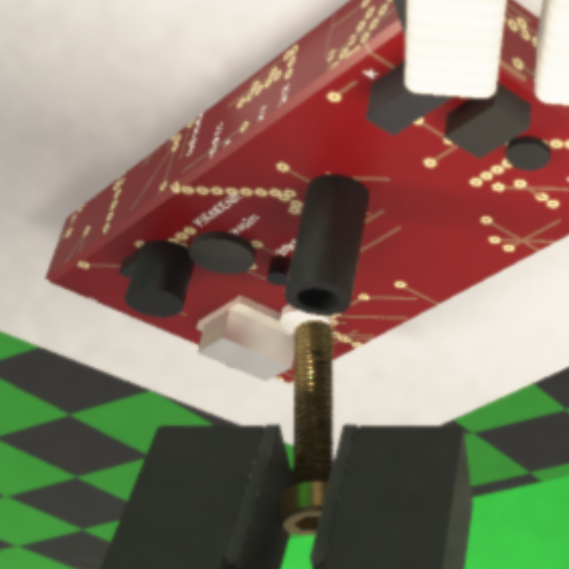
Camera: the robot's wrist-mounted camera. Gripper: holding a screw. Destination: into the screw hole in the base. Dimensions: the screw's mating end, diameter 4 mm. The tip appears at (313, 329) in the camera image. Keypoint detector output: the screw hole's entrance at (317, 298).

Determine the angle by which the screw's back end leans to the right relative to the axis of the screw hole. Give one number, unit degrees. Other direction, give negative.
9
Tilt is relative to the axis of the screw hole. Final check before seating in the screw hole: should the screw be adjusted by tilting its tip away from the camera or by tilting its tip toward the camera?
It should be adjusted by tilting its tip 4° toward the camera.
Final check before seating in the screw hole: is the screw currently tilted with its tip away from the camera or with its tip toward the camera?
It is tilted with its tip 4° away from the camera.
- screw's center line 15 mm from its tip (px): (313, 460)
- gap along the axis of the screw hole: 3.3 mm
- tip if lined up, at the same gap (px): (312, 325)
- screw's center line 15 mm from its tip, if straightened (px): (287, 463)
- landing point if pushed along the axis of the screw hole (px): (318, 302)
